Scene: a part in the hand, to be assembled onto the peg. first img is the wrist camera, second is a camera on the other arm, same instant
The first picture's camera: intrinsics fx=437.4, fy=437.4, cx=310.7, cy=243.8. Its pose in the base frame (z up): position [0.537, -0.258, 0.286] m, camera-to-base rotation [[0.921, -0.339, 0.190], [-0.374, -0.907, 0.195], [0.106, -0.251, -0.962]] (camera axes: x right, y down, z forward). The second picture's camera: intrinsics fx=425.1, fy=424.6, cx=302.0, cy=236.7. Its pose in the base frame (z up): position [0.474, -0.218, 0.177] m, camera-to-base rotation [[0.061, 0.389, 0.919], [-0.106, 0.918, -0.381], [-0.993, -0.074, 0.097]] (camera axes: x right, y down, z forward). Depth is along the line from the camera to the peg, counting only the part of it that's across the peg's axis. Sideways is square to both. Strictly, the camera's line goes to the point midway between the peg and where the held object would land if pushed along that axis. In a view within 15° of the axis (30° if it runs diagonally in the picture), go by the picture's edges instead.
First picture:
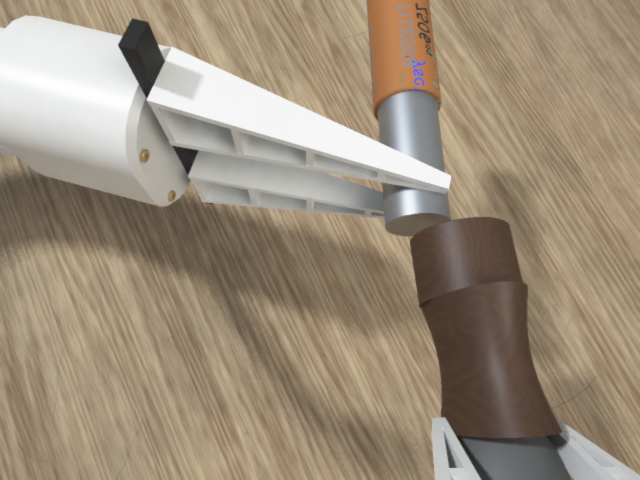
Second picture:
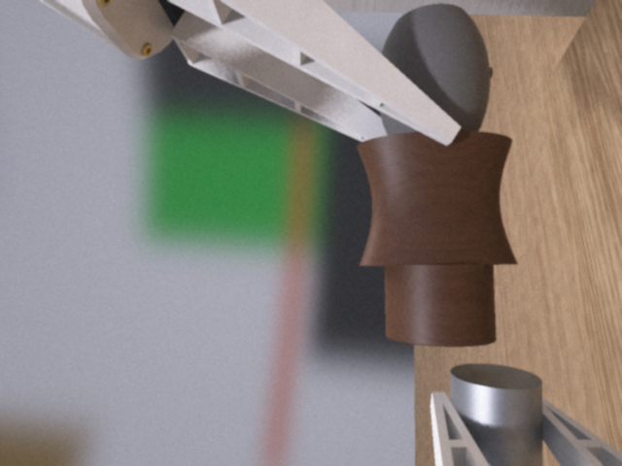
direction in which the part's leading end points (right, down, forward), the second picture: [0.01, 1.00, -0.07]

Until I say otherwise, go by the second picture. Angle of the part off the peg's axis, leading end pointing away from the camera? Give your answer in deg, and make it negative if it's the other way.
-3

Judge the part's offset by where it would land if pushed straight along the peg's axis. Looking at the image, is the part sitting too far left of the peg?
Yes
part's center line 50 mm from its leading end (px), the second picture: (434, 184)
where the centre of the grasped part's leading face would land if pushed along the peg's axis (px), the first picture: (455, 212)
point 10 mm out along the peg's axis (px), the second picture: (494, 341)

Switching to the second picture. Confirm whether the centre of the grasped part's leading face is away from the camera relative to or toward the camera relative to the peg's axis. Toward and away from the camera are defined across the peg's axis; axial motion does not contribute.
away

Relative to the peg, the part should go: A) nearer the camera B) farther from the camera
A
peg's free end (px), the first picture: (417, 225)
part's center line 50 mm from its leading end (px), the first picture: (486, 383)
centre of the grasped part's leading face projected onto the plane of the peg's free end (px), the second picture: (439, 365)
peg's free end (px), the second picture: (494, 375)
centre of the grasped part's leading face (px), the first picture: (458, 235)
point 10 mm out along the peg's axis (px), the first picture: (419, 250)
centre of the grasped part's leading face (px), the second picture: (439, 337)
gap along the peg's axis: 8.9 mm

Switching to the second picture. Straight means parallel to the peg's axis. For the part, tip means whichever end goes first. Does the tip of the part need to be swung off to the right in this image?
No.

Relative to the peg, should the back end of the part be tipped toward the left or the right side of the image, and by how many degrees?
Toward the right side, 2 degrees
